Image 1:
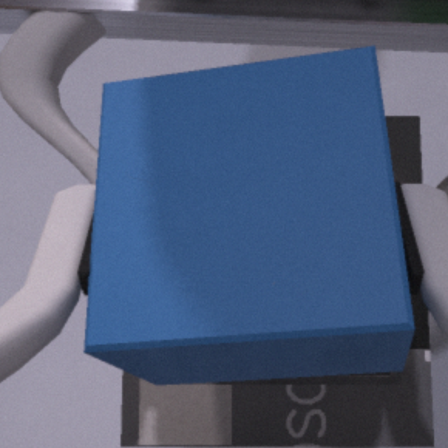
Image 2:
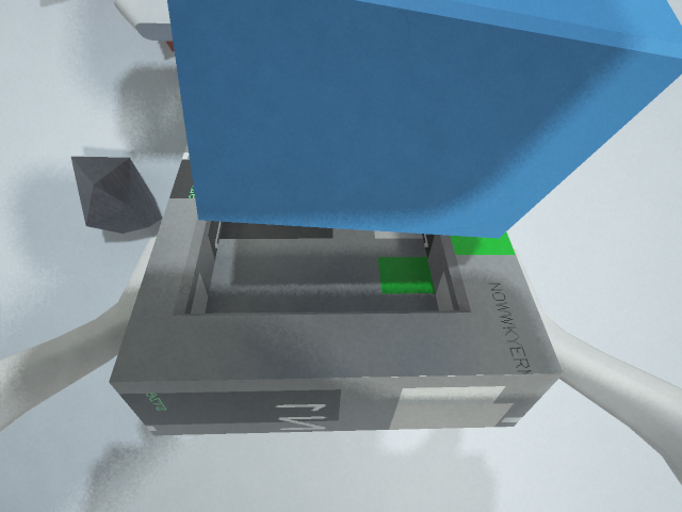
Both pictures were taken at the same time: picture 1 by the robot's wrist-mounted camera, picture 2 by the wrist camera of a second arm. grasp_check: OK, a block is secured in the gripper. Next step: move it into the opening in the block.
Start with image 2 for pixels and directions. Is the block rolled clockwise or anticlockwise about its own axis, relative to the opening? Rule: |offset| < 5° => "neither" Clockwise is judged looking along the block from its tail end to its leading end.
neither

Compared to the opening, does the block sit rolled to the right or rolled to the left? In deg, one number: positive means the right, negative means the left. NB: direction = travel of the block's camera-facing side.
+3.0
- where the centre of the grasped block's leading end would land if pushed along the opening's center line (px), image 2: (343, 213)

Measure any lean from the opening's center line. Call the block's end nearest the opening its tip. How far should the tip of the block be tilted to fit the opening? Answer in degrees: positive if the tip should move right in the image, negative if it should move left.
+10.6°
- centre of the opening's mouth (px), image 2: (322, 212)
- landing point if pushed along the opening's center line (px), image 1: (267, 269)
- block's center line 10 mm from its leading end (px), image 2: (369, 52)
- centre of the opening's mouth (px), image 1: (286, 271)
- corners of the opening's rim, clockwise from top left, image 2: (222, 144), (419, 145), (461, 305), (182, 308)
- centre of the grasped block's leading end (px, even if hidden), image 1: (270, 262)
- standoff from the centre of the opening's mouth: 18 mm

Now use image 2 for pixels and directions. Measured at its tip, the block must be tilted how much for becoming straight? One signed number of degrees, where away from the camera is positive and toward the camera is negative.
-14.2°
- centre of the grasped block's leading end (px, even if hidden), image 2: (348, 116)

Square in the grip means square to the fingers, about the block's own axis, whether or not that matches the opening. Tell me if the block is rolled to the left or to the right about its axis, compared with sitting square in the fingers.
right
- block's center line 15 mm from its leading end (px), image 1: (254, 227)
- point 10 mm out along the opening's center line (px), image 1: (289, 267)
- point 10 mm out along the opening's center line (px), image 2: (323, 162)
